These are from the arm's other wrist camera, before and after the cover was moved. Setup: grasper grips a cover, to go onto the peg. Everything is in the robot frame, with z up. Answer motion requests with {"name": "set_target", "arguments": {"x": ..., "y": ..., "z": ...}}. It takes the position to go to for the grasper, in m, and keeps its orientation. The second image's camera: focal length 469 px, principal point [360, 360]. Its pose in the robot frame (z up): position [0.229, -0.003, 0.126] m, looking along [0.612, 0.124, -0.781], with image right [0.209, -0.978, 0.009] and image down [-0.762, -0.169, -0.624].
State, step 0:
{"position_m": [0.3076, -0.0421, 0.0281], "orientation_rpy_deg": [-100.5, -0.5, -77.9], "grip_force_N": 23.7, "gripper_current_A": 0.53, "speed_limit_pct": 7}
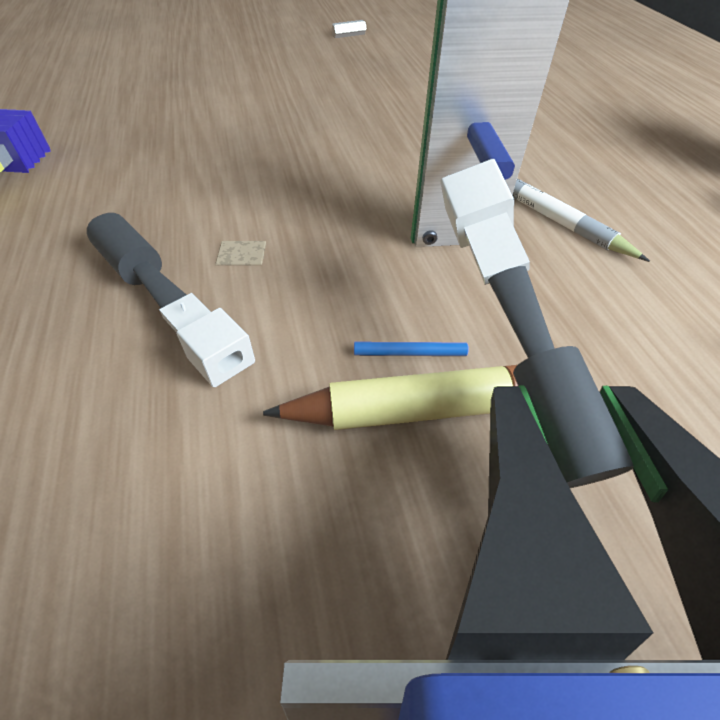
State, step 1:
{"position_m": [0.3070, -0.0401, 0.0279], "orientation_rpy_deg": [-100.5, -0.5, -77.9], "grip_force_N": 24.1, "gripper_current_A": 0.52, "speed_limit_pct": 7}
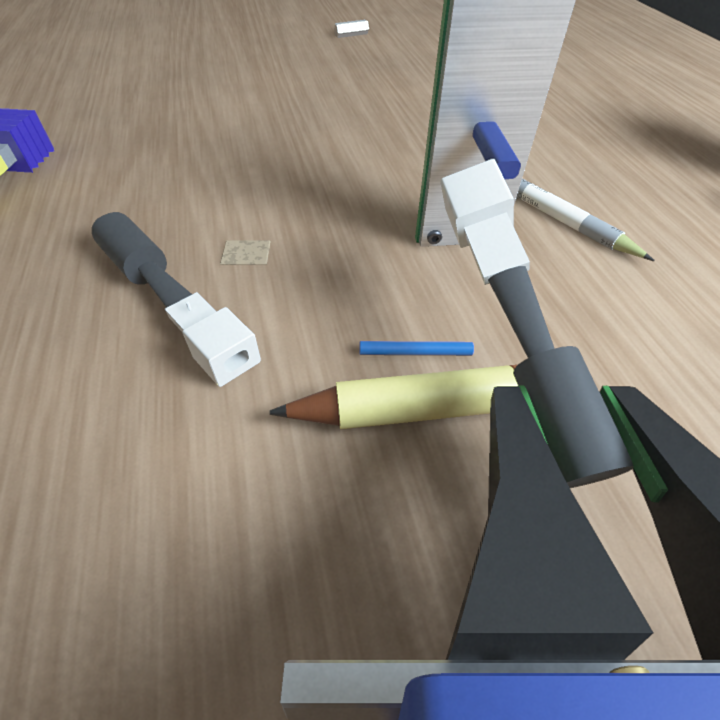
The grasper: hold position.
{"name": "set_target", "arguments": {"x": 0.3070, "y": -0.0401, "z": 0.0279}}
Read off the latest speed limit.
7%
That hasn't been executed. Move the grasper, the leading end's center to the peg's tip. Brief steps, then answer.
Now at [0.3070, -0.0401, 0.0279]
Move by [0.0078, -0.0116, 0.0024]
x: 0.3070 + 0.0078 = 0.3148
y: -0.0401 - 0.0116 = -0.0517
z: 0.0279 + 0.0024 = 0.0303
Answer: {"name": "set_target", "arguments": {"x": 0.3148, "y": -0.0517, "z": 0.0303}}
